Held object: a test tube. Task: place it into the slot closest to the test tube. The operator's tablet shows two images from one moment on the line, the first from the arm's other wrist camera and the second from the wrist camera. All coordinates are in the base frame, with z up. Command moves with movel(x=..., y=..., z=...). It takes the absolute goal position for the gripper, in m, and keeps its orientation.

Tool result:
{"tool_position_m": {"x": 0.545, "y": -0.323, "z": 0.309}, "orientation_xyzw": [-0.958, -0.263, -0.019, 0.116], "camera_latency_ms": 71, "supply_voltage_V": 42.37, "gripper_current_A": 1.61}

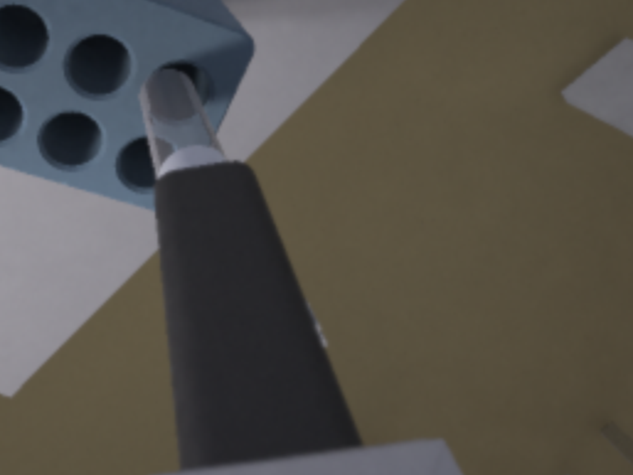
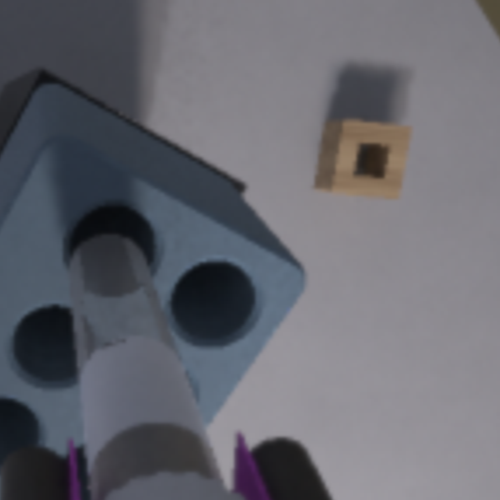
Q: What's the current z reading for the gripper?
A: 0.309

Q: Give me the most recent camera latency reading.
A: 71 ms
